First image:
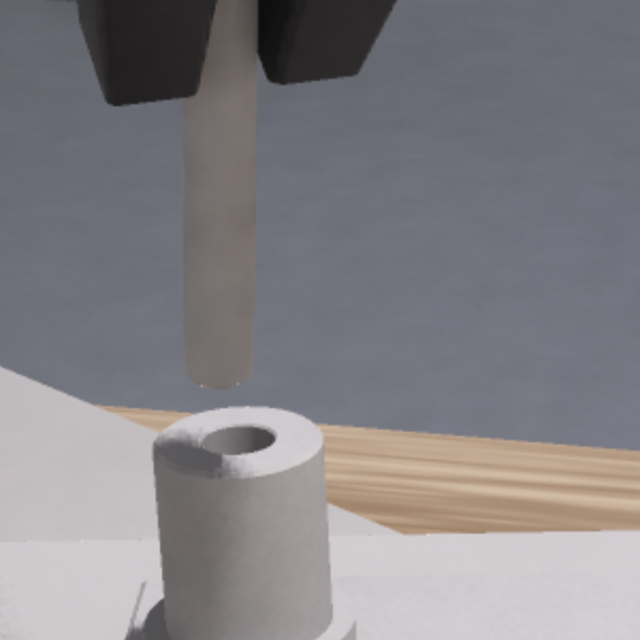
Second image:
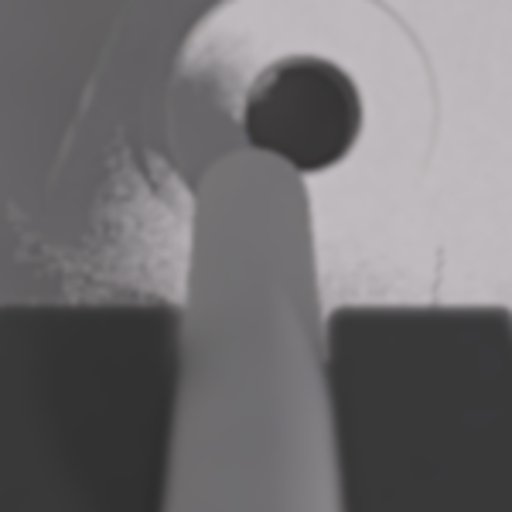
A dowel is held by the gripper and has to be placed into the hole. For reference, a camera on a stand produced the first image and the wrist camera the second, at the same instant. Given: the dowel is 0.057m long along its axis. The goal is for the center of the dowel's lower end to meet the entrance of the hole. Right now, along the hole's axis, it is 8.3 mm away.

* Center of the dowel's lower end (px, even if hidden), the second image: (252, 202)
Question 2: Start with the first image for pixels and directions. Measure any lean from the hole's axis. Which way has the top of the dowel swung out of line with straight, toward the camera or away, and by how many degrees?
Toward the camera, 12°
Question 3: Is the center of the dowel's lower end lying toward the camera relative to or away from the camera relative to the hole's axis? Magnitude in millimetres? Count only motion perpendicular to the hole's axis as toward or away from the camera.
Toward, 5.2 mm
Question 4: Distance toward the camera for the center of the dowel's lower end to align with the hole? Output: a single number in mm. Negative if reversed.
-5.2
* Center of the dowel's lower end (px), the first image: (218, 374)
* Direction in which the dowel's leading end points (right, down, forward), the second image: [0.00, -0.26, 0.97]
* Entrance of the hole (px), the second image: (302, 113)
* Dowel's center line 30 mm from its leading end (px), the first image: (219, 51)
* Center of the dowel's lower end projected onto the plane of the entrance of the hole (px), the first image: (224, 464)
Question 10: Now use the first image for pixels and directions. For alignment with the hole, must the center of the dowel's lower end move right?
Yes
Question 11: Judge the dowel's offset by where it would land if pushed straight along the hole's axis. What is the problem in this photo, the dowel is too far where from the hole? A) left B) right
A
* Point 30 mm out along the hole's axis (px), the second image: (315, 98)
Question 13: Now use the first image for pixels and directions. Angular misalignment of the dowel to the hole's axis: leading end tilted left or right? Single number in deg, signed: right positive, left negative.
-3
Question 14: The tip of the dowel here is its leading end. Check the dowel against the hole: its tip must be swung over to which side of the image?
Right
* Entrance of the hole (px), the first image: (238, 438)
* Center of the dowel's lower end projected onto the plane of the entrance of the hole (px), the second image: (252, 200)
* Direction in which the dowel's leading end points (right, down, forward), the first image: [-0.10, 0.83, 0.55]
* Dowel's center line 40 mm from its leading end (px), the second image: (252, 454)
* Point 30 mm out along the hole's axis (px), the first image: (216, 105)
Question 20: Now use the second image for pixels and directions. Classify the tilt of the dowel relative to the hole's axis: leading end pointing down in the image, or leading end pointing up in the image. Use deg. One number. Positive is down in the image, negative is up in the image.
-12
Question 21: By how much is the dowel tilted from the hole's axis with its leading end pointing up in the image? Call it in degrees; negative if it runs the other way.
12
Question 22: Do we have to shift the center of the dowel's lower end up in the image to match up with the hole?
Yes
